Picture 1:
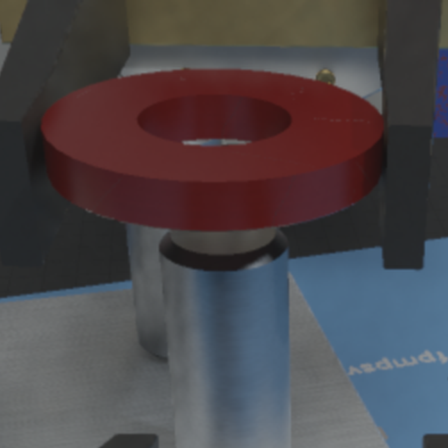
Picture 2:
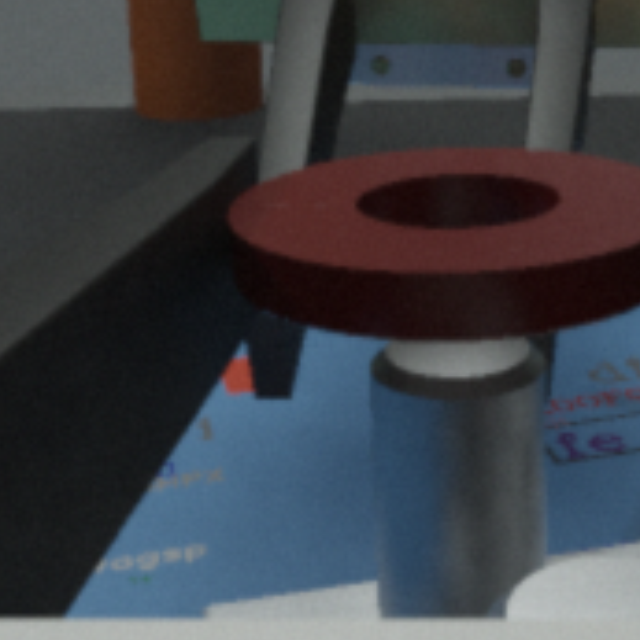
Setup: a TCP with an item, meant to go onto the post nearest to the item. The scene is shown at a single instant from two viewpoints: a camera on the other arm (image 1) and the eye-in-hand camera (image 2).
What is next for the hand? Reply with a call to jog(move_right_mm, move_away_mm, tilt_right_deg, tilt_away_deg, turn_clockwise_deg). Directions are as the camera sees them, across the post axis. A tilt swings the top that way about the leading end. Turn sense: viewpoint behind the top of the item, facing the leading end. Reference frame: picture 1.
jog(0.5, -0.1, -1, 0, 0)

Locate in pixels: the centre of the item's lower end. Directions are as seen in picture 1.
x=216, y=165

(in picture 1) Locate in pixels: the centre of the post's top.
x=223, y=232

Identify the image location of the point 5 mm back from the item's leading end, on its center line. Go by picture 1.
x=215, y=133

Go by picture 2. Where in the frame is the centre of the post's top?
x=457, y=348

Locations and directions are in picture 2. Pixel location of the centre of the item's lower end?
x=460, y=259

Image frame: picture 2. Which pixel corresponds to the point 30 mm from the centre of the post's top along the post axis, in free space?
x=453, y=101

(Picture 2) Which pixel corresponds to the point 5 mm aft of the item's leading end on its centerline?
x=459, y=219

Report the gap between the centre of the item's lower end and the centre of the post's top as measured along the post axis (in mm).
11 mm

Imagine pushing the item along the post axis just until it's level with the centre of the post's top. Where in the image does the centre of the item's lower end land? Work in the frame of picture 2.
x=461, y=348

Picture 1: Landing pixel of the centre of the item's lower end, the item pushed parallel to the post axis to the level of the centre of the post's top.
x=220, y=232
